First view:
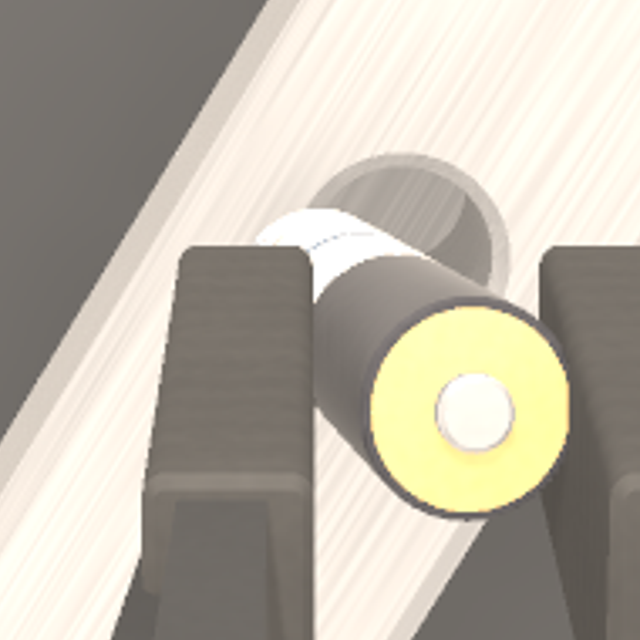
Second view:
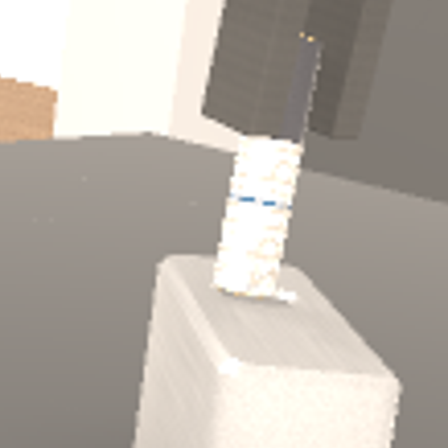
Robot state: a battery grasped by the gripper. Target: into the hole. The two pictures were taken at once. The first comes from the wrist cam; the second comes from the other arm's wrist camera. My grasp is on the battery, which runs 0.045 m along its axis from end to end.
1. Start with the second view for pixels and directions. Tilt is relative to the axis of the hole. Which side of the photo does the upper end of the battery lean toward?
The right.

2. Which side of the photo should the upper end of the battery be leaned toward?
The left.

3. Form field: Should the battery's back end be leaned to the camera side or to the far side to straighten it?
The back end should be leaned 11° to the camera side.

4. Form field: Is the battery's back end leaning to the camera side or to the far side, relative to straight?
The back end leans 11° to the far side.

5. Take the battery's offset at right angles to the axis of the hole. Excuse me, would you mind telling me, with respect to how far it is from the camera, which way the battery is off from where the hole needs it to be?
Too near the camera

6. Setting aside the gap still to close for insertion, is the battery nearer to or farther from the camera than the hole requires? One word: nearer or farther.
nearer

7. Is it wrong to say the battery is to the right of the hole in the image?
Yes
